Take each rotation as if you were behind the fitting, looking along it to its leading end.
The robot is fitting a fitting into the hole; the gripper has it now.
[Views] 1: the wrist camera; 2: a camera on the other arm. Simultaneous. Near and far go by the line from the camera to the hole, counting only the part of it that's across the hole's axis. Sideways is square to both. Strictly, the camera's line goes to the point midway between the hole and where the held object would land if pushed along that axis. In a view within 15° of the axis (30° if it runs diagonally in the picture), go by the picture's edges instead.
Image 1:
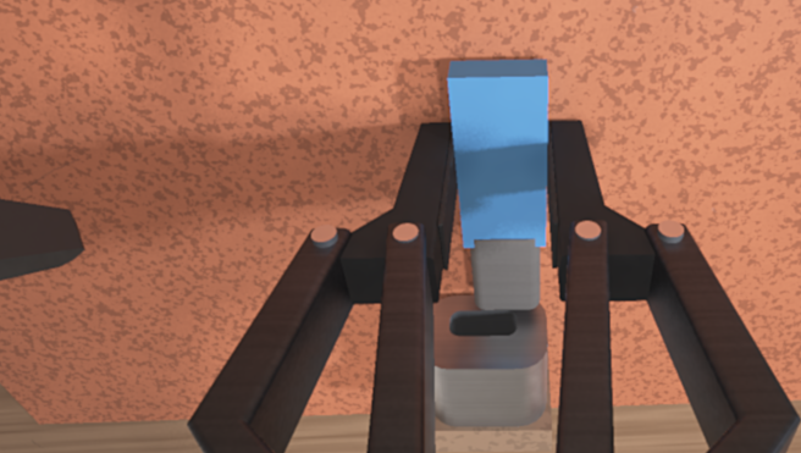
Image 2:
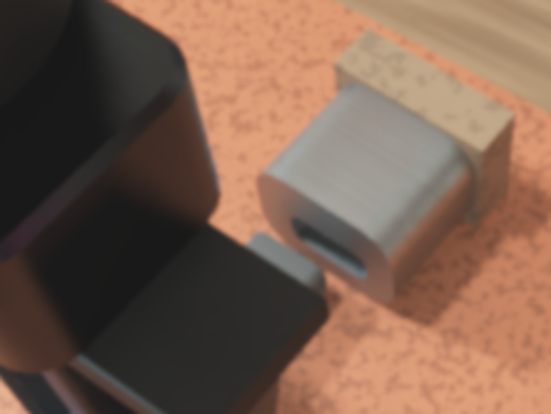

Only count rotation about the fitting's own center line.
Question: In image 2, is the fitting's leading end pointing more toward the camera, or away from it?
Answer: away

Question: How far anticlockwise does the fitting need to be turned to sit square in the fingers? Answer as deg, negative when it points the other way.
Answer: 0
